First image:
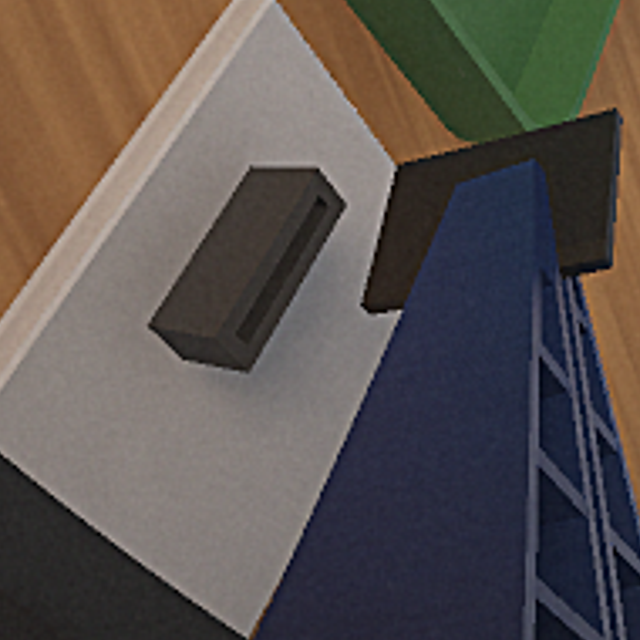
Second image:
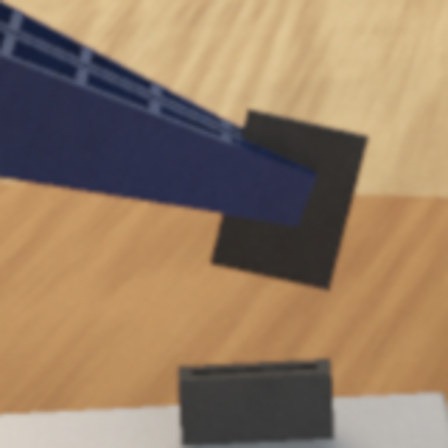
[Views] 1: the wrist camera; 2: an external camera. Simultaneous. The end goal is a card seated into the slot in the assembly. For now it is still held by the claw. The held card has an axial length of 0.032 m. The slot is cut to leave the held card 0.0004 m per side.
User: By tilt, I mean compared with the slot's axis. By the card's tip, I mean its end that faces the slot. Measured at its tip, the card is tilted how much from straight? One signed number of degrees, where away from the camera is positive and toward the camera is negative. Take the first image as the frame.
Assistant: -9°
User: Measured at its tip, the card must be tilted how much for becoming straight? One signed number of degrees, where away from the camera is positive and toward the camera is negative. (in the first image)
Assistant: +9°
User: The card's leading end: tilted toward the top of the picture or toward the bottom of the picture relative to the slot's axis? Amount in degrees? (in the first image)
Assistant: down, 13 degrees
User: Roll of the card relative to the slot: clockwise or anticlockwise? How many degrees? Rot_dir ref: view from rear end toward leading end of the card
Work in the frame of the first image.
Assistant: 0 degrees
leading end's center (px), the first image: [382, 236]
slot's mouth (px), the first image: [284, 268]
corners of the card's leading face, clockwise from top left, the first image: [395, 164], [403, 174], [368, 315], [359, 305]
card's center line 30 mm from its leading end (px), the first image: [599, 187]
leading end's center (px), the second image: [269, 276]
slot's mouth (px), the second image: [254, 369]
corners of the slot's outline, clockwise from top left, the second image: [191, 370], [317, 363], [317, 369], [191, 375]
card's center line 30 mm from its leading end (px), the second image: [306, 132]
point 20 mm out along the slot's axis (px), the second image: [249, 273]
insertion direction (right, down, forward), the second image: [0.05, 0.96, 0.29]
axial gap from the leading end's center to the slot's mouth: 1.78 cm
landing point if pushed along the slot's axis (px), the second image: [273, 362]
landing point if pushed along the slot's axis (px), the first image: [283, 230]
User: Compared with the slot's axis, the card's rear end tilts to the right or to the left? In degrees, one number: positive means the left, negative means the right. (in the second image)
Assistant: -16
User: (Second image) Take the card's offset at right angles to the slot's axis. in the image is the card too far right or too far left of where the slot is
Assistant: too far right
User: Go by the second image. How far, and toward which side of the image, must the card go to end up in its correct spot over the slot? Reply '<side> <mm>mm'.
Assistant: left 3.9mm
